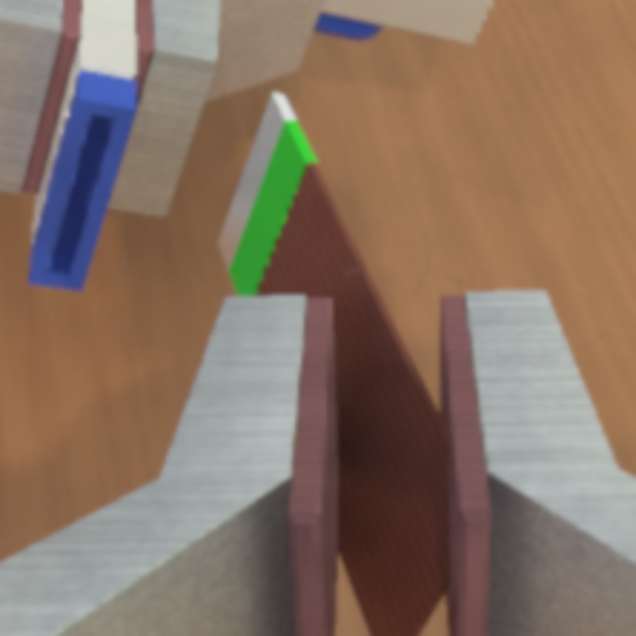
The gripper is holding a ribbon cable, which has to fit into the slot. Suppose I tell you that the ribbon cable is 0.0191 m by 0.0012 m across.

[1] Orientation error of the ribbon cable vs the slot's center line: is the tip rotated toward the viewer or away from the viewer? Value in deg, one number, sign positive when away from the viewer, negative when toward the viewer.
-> -4
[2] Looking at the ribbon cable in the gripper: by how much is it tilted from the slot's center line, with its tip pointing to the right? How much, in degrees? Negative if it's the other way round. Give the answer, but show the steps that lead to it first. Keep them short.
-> Tip at (249, 171)
30 mm back along its center line: (354, 413)
If it were straight, that would be at (281, 409)
The difference has a component of 75.2 px to the right
At about 12.55 px/mm, that's 75.2 / 12.55 = 6.0 mm
Its rear end leans asin(6.0 / 30) = 12° that way, so its tip points to the left
So: -12
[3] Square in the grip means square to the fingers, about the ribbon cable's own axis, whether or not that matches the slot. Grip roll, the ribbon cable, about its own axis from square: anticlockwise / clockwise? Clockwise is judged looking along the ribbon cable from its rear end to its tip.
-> Clockwise
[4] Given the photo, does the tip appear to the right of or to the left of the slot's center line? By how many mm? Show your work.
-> Tip at (249, 171), slot at (80, 200)
Gap along the axis ≈ 0.4 mm
Pushed straight in, it lands at (249, 168)
Its miss has a component of 170.1 px to the right
Scale that way ≈ 10.44 px/mm
Offset = 170.1 / 10.44 = 16.3 mm
So: Right, 16.3 mm
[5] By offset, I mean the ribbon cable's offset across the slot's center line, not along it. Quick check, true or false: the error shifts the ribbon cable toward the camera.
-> True
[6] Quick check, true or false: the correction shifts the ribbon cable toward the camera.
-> False
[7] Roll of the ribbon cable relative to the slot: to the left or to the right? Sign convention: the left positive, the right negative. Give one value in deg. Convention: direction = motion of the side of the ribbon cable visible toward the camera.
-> 0
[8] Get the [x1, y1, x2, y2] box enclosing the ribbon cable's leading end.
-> [217, 93, 283, 243]
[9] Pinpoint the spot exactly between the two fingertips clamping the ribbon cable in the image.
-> (387, 403)
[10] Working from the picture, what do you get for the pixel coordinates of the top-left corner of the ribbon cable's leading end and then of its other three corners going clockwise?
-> (272, 93), (283, 94), (228, 243), (217, 243)
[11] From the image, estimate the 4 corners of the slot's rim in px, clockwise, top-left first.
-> (92, 116), (114, 120), (69, 277), (48, 274)
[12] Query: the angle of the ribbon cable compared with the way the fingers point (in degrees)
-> 26°
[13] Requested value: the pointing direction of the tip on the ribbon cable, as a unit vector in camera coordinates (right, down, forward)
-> [-0.36, -0.60, 0.71]
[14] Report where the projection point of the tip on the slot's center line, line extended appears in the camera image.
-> (80, 203)
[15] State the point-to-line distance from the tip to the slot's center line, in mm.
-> 16.5 mm
